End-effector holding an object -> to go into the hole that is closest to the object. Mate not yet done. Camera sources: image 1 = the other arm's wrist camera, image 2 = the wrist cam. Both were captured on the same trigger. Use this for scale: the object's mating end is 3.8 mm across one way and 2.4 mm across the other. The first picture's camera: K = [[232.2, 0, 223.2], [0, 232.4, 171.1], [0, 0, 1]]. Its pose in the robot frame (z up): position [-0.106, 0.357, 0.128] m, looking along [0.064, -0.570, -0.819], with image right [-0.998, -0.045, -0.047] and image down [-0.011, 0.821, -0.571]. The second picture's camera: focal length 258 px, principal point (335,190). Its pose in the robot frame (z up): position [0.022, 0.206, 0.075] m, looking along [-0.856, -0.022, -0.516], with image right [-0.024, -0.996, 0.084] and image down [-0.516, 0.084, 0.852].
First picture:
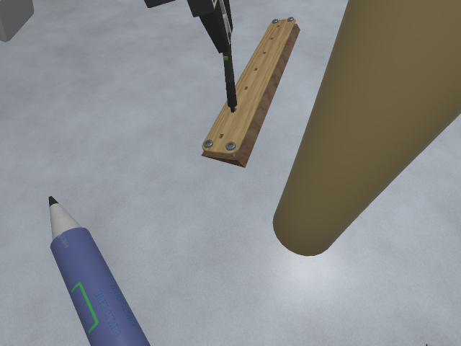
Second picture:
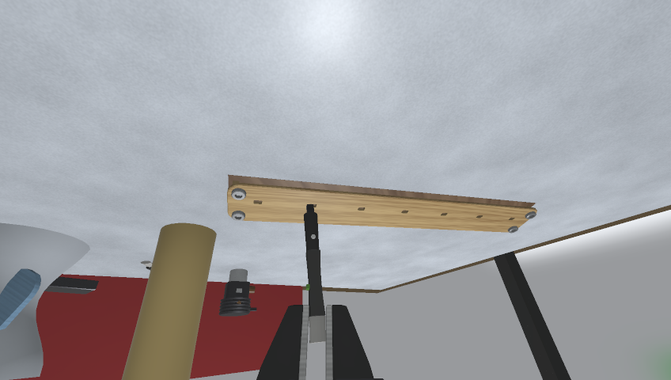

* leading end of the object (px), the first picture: (233,111)
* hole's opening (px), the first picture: (234,110)
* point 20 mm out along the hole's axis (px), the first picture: (228,86)
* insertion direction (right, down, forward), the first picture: [0.25, 0.62, 0.75]
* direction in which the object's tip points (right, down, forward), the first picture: [0.11, 0.59, 0.80]
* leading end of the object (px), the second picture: (309,205)
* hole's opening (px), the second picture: (312,205)
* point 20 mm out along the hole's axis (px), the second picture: (316,236)
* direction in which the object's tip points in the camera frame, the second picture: [-0.11, -0.81, 0.57]
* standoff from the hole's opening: 0.3 mm
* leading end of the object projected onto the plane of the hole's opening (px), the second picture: (309,204)
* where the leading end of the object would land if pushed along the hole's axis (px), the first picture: (233,111)

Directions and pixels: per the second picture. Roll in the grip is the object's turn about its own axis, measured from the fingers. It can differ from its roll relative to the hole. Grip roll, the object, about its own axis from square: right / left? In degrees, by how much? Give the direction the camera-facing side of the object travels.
Hard to tell from this view: somewhere between 11.0 degrees left and 37.0 degrees right. I'd look again from closer, or from another side.

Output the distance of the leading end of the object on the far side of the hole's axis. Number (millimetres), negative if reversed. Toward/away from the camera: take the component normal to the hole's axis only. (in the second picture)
-1.0

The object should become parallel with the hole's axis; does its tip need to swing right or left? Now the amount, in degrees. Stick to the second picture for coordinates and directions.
left, 1.9 degrees

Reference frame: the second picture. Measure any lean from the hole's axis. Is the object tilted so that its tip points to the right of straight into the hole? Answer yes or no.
yes

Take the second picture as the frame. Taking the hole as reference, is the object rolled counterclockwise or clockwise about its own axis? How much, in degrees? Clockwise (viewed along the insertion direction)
Hard to tell from this view: probably between 20.0 degrees clockwise and 28.0 degrees counterclockwise. I'd look again from closer, or from another side.

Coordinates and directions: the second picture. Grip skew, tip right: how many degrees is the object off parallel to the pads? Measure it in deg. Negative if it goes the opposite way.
-5.6

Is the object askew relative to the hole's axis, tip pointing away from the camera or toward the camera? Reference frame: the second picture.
toward

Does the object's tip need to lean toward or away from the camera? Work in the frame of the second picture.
It needs to lean away from the camera.

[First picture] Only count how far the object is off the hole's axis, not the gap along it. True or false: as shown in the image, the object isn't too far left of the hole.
False

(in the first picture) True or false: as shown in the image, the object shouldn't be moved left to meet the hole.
True
